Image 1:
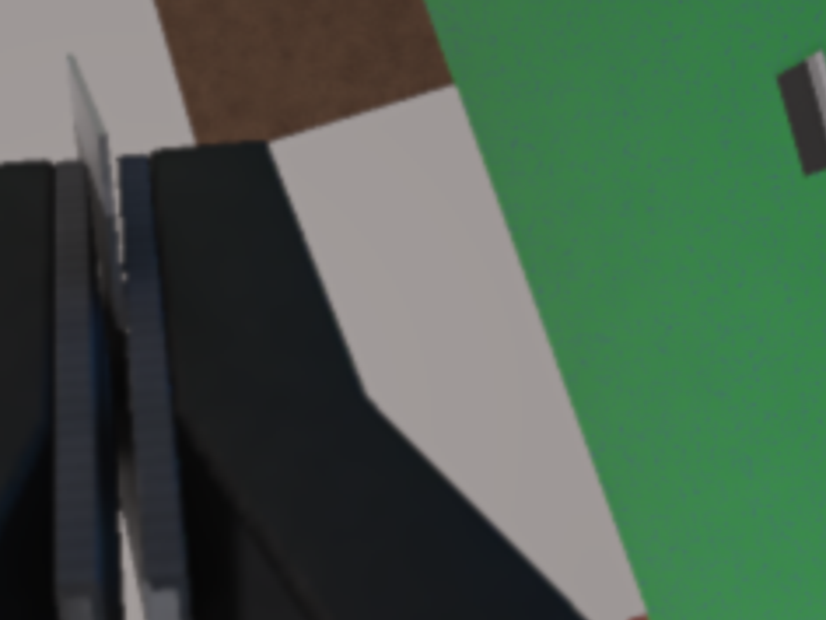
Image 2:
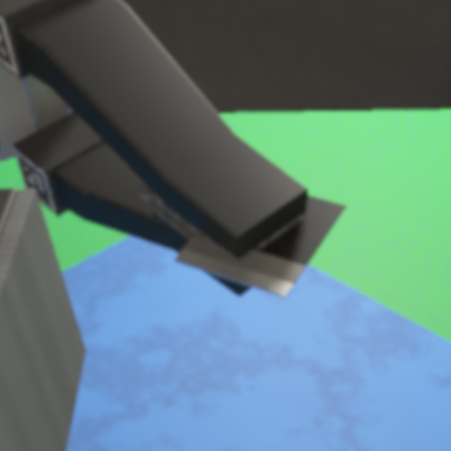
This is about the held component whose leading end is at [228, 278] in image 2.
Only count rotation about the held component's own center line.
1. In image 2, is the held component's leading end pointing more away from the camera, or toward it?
Toward
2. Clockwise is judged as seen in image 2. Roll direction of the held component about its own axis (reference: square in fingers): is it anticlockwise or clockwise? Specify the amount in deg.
Anticlockwise, 4.7°
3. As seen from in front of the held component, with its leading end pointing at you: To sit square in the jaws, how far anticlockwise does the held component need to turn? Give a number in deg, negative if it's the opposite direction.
-4.7
